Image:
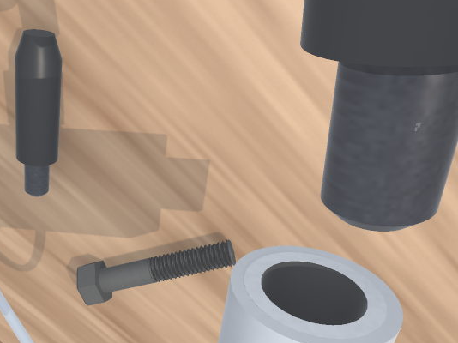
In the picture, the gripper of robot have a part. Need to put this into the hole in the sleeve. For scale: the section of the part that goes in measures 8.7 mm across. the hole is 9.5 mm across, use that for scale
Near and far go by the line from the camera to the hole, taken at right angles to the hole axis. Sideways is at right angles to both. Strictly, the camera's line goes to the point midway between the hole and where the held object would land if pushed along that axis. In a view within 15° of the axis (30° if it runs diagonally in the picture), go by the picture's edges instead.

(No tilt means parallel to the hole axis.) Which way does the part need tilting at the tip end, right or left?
Left

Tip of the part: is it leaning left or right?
Right.

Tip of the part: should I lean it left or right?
Left.

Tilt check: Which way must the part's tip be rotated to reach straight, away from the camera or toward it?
The tip must be rotated 5° toward the camera.

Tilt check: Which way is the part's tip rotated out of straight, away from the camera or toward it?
The tip is rotated 5° away from the camera.

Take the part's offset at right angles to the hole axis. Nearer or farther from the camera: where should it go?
nearer

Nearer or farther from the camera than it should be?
farther

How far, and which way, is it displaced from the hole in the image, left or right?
2.7 mm right
